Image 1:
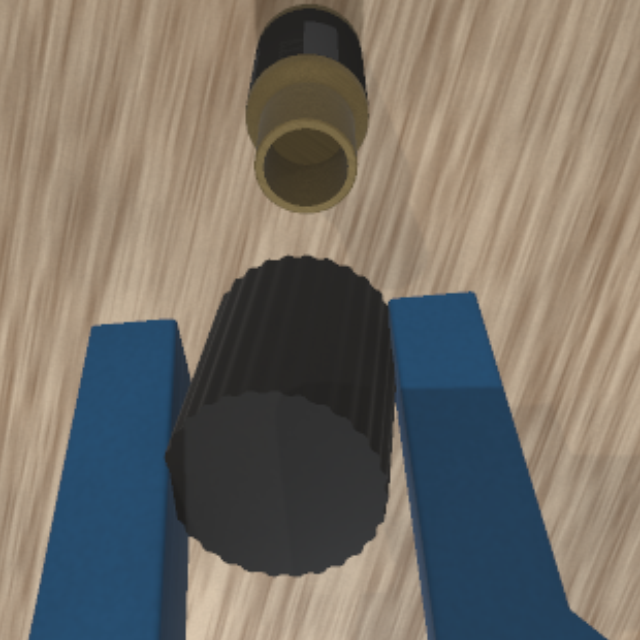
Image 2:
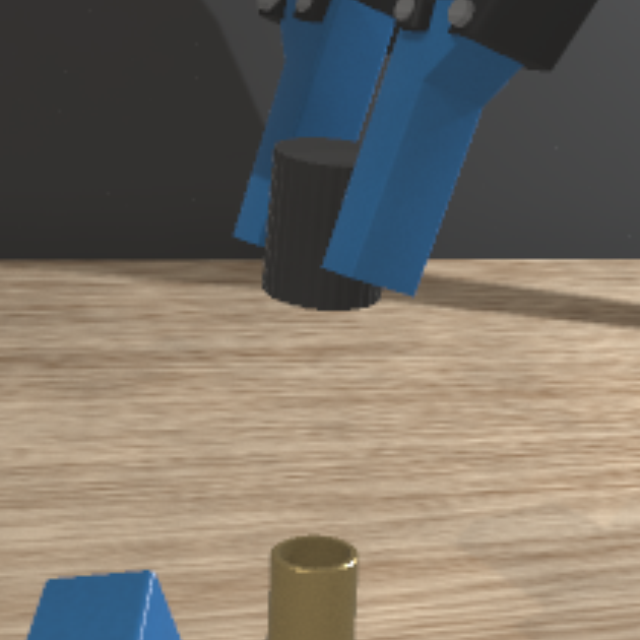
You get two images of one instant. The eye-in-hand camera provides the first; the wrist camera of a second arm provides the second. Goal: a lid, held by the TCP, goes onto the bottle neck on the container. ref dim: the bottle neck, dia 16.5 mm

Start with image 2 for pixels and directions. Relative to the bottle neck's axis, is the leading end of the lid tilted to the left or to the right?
left
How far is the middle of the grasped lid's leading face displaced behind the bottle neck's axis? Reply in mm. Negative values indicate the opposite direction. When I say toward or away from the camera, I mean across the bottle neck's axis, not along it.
0.2
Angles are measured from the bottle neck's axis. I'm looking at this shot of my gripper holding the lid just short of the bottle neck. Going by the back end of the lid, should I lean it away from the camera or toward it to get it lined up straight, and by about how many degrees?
Away from the camera, 5°
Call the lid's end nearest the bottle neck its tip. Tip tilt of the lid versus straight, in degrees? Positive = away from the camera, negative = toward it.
+5°
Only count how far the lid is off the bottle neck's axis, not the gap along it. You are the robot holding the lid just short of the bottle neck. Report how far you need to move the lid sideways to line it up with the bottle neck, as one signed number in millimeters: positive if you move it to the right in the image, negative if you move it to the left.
+0.8 mm
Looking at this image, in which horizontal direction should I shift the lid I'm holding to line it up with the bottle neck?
To the right.
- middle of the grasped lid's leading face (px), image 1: (306, 337)
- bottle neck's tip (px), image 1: (305, 167)
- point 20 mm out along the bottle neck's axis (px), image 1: (304, 223)
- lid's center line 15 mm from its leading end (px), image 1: (289, 416)
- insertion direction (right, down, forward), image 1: [0.03, -0.34, 0.94]
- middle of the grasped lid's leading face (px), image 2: (321, 290)
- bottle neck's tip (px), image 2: (314, 552)
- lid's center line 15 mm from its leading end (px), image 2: (329, 211)
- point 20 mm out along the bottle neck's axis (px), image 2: (319, 451)
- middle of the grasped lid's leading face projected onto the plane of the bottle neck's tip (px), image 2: (310, 551)
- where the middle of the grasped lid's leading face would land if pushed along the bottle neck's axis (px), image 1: (309, 164)
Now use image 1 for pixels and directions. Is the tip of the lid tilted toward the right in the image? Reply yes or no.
yes
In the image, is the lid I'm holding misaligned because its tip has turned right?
Yes
